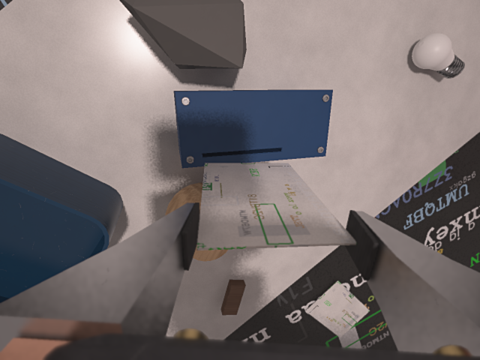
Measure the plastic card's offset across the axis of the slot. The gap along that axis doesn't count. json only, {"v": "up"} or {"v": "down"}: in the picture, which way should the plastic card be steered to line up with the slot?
{"v": "up"}
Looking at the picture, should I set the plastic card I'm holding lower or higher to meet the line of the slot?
higher
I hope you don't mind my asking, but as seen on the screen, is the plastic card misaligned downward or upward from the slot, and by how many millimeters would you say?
Downward, 4.6 mm
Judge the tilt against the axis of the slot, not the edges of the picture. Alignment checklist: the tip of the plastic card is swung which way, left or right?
right
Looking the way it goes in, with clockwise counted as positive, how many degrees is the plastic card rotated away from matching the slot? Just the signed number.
+1.9
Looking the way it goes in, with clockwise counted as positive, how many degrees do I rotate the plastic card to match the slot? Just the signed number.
-1.9
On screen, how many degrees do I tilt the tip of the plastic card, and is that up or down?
2.5°, down
